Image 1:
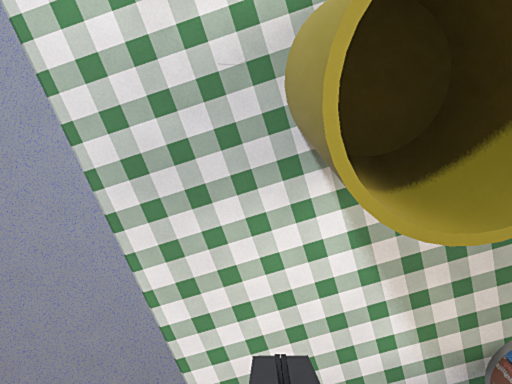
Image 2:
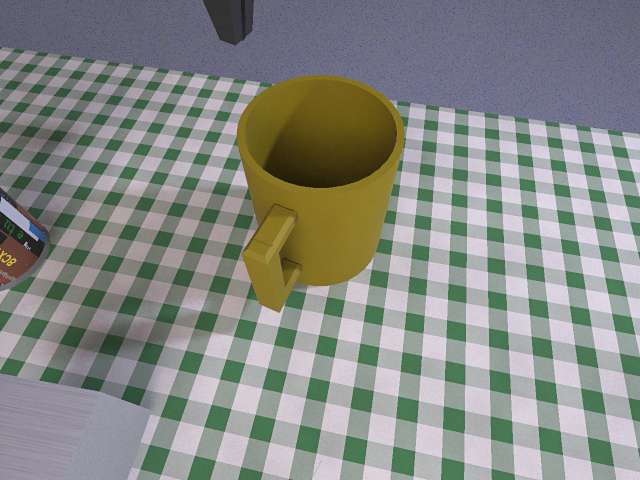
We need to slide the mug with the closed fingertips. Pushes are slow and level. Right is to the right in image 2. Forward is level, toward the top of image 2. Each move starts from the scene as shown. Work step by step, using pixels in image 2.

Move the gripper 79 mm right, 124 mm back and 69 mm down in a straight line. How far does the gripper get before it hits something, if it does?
Path of the gripper's tip: (236, 37) to (377, 286)
Height above the table: 84 mm to 15 mm
After 46 mm, a finger hits the mug at (275, 84).
Answer: About 46 mm

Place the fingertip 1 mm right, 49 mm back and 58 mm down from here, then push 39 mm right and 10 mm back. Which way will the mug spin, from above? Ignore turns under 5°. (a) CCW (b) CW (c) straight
Center of mass: (315, 204)
Path: (246, 171) to (307, 183)
Looking along the push, its line passes 24 mm left of the center of mass.
Pushing on the left turns it clockwise.
Answer: b
